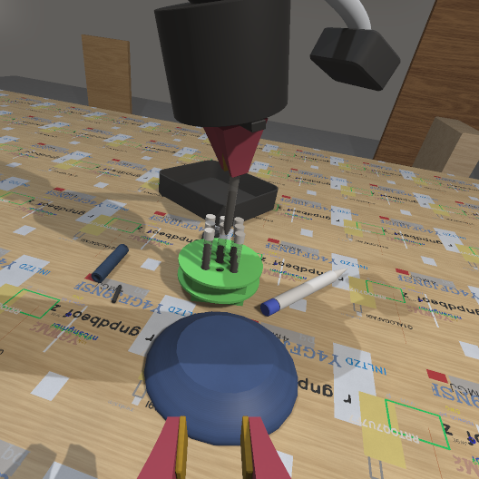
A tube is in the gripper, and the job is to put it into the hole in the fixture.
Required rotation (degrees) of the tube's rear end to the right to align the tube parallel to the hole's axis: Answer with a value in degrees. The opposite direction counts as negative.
0

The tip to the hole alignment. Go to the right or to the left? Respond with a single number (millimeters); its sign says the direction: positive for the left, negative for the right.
1

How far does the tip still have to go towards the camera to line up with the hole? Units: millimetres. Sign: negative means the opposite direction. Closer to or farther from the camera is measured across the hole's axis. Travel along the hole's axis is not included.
1

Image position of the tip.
(226, 235)

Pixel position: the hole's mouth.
(219, 268)

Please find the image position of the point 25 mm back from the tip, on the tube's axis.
(229, 211)

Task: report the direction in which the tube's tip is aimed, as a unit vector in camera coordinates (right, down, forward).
[-0.11, 0.80, 0.59]

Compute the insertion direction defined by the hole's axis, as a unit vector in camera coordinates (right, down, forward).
[-0.11, 0.80, 0.59]

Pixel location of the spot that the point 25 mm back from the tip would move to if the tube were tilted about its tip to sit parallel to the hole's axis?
(229, 211)

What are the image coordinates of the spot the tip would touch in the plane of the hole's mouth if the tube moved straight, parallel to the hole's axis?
(220, 268)
